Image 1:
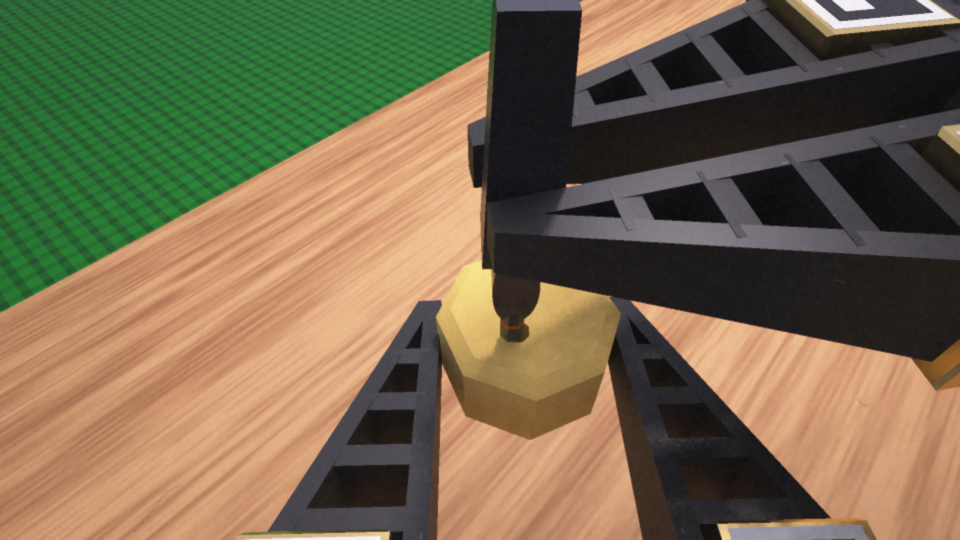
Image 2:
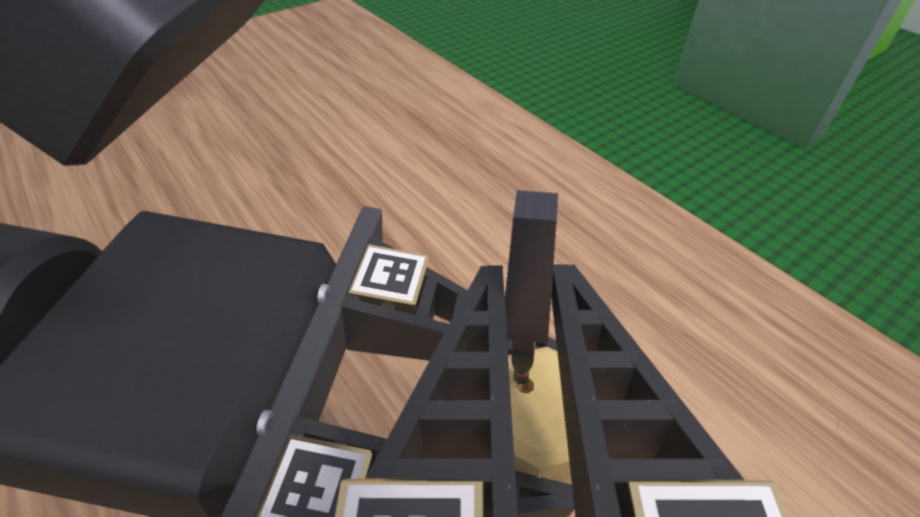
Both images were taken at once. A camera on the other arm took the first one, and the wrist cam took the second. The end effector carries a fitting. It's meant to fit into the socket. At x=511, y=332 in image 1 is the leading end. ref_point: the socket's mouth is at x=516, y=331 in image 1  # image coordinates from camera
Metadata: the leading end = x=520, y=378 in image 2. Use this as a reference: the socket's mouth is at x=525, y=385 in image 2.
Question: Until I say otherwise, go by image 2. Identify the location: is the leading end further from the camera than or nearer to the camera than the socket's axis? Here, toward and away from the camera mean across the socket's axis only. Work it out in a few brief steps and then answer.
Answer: Image 2: leading end at x=520, y=378, socket at x=525, y=385
Image 1: leading end at x=511, y=332, socket at x=516, y=331
Let g be the gap along the axis, d the offset away from image 2's camera, and s the offset to the right in image 2
s ≈ -1.0 mm
In image 2 it looks 1.4 mm out along the axis: 0.52 g + 0.85 d + 0.01 s = 1.4
In image 1 it looks -0.3 mm out along the axis: 0.55 g - 0.12 d + 0.83 s = -0.3
Solving: g = 1.2 mm, d = 0.9 mm
Answer: further

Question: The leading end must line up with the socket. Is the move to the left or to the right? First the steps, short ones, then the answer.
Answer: Leading end at x=520, y=378, socket at x=525, y=385
Gap along the axis ≈ 1.2 mm
Pushed straight in, it lands at x=520, y=381
Its miss has a component of 4.8 px to the left
Scale that way ≈ 4.6 px/mm
Offset = 4.8 / 4.6 = 1.0 mm
Answer: right

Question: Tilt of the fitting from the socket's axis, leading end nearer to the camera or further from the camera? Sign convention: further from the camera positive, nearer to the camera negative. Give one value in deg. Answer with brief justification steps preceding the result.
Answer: Leading end at x=520, y=378
30 mm back along its center line: x=528, y=288
If it were straight, that would be at x=527, y=287
The difference has a component of 0.4 px nearer to the camera
At about 4.2 px/mm, that's 0.4 / 4.2 = 0.1 mm
Its rear end leans asin(0.1 / 30) = 0° that way
Answer: 0

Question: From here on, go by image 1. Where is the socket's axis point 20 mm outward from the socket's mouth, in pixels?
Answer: x=523, y=241

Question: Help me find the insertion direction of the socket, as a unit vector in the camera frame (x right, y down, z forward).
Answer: [0.00, 0.64, 0.76]

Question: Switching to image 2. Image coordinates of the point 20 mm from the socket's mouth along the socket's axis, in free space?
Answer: x=530, y=330

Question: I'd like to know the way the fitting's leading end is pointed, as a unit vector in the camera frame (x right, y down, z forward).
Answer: [0.03, 0.71, 0.71]

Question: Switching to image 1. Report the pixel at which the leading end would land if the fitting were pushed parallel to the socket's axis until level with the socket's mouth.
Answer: x=510, y=337

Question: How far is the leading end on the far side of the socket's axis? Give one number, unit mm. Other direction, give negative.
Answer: -1.2

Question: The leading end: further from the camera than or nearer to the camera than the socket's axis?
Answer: nearer
